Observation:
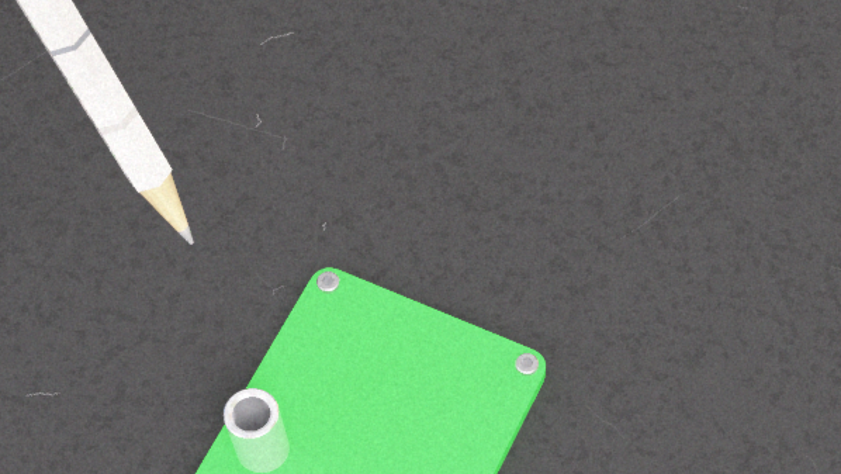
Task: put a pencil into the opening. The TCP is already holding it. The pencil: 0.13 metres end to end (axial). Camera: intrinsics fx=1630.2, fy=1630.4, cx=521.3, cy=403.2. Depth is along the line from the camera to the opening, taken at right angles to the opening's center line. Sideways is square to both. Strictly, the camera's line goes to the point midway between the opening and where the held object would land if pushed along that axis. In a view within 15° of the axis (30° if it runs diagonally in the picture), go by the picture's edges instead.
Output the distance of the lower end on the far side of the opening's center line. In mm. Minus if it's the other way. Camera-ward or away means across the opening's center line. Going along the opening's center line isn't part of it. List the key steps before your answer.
Lower end at (191, 242), opening at (250, 412)
Gap along the axis ≈ 86.5 mm
Pushed straight in, it lands at (248, 410)
Its miss has a component of 2.2 px away from the camera
Scale that way ≈ 3.36 px/mm
Offset = 2.2 / 3.36 = 0.7 mm
So: 0.7
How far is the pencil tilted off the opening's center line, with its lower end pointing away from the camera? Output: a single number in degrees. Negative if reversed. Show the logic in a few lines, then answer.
If it were straight, the pencil would be seen about 33° from end-on
It's seen about 53° from end-on
Its rear end leans 53 - 33 = 20° away from the camera, so its lower end points towards the camera
So: -20
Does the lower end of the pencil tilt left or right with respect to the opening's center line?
Right
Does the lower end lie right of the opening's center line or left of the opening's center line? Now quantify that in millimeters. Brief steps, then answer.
Lower end at (191, 242), opening at (250, 412)
Gap along the axis ≈ 86.5 mm
Pushed straight in, it lands at (248, 410)
Its miss has a component of 1.5 px left
Scale that way ≈ 3.8 px/mm
Offset = 1.5 / 3.8 = 0.4 mm
So: Left, 0.4 mm
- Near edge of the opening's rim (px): (256, 428)
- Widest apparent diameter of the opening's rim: 39 px
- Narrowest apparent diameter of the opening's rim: 34 px
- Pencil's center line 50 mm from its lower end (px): (83, 65)
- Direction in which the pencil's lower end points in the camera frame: [0.27, 0.62, 0.73]
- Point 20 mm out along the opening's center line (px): (239, 379)
